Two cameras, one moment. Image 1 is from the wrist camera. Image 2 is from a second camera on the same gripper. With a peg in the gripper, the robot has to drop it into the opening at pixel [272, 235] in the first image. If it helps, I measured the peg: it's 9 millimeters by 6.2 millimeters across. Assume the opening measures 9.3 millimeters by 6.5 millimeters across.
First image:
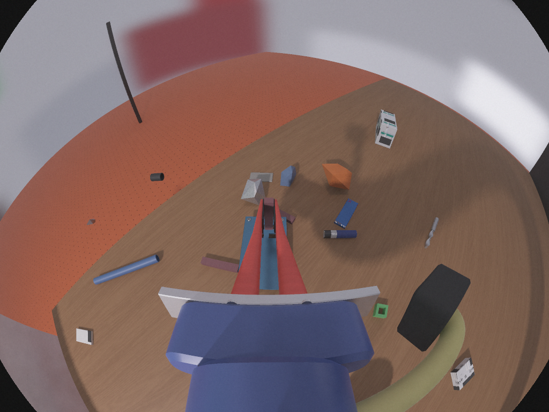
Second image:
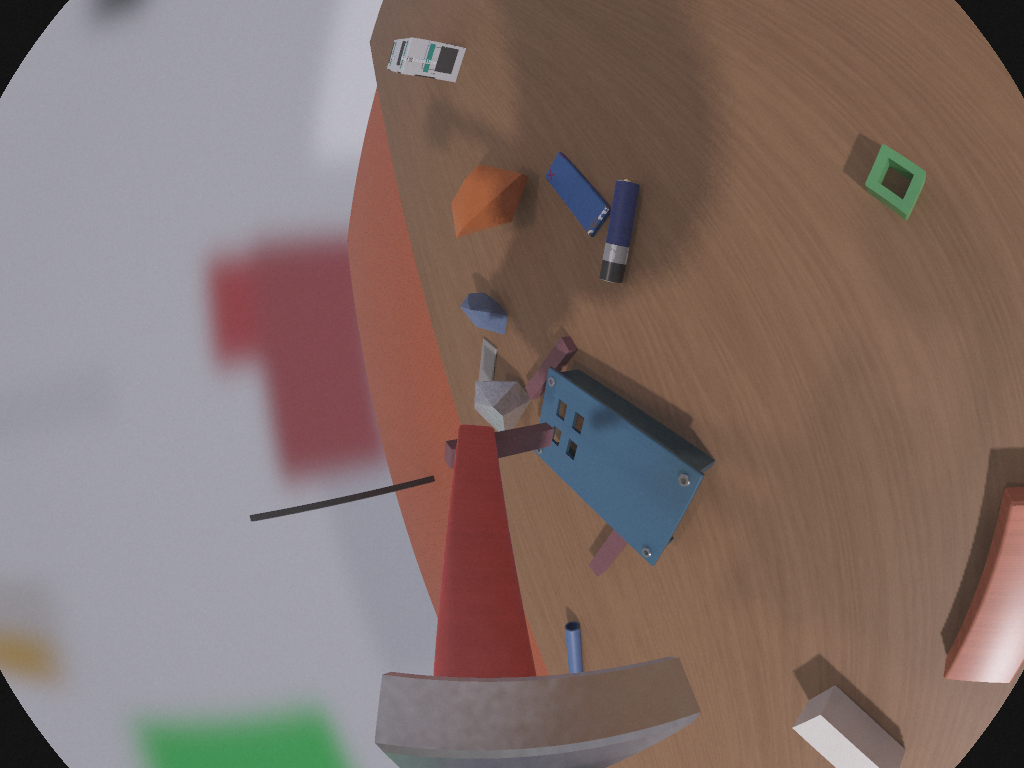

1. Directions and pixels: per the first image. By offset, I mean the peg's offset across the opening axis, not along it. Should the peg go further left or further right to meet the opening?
right
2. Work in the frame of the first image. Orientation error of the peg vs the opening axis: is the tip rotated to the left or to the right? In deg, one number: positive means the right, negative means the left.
-3
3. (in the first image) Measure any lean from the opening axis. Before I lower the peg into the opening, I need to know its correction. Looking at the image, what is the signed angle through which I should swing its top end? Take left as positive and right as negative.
3°
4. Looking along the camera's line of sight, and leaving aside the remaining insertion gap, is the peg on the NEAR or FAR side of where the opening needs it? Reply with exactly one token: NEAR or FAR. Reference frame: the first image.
FAR
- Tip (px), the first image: (268, 227)
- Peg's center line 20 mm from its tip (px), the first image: (268, 217)
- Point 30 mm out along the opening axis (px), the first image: (271, 222)
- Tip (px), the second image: (548, 434)
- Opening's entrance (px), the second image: (577, 423)
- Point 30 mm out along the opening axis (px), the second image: (524, 437)
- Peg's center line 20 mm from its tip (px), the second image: (510, 442)
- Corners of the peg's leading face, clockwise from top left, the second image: (546, 422), (554, 428), (550, 445), (542, 439)
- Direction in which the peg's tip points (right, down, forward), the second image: [0.85, -0.10, 0.52]
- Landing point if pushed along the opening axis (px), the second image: (572, 427)
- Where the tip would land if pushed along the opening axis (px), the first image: (269, 233)
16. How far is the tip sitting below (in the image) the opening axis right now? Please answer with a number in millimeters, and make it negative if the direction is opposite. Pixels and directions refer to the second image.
1.2
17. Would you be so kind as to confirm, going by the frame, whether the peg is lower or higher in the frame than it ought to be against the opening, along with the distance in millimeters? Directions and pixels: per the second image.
Lower, 1.2 mm
